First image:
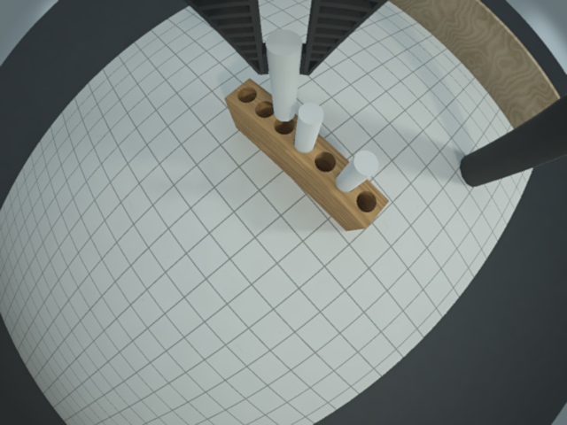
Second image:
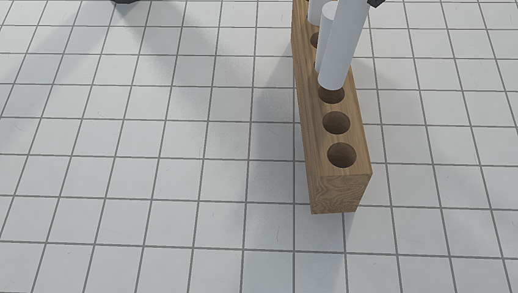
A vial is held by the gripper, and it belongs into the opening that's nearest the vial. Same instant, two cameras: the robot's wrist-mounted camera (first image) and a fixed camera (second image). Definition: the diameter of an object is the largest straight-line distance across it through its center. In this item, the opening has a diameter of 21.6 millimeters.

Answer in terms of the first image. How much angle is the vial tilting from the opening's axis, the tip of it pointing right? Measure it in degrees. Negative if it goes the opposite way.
1
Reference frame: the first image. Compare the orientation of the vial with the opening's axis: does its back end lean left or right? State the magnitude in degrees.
Left, 1°
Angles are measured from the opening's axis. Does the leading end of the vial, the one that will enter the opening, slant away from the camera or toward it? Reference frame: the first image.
away
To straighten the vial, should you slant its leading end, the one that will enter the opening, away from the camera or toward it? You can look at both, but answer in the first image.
toward
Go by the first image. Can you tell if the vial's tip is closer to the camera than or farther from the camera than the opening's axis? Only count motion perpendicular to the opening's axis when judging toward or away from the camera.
Farther
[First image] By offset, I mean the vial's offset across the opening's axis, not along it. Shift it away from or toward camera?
Toward
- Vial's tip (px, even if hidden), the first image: (284,112)
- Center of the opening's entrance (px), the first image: (284,125)
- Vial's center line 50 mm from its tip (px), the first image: (284,89)
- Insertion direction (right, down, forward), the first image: [0.00, 0.11, 0.99]
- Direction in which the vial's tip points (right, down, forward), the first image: [0.01, -0.03, 1.00]
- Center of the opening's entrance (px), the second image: (331,93)
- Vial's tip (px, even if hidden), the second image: (330,81)
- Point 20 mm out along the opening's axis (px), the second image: (334,77)
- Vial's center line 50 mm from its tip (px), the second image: (346,29)
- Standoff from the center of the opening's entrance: 19.2 mm
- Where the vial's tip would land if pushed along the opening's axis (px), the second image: (327,96)
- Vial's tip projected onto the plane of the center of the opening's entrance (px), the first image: (284,121)
